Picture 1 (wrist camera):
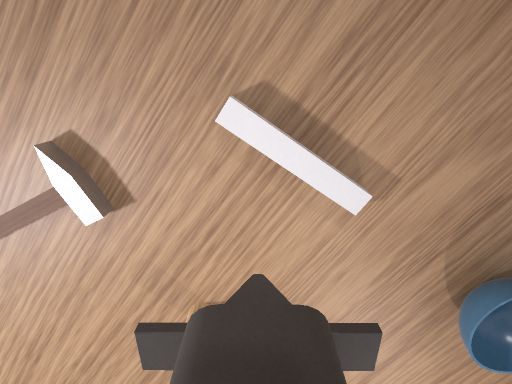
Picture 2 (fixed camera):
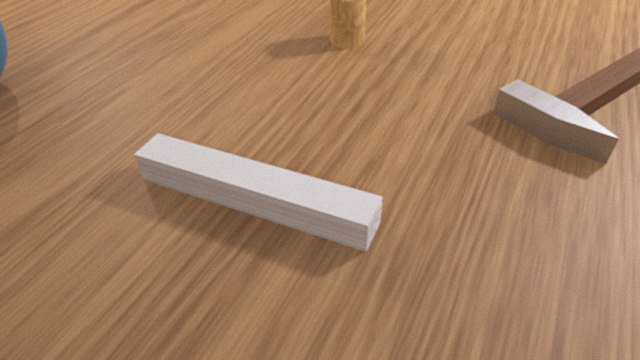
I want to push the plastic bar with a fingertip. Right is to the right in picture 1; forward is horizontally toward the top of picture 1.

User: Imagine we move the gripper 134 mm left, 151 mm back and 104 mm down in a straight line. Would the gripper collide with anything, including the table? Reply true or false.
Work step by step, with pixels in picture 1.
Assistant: Path of the gripper's tip: [258, 276] to [142, 323]
Height above the table: 131 mm to 27 mm
Nothing is in the way.
Answer: false
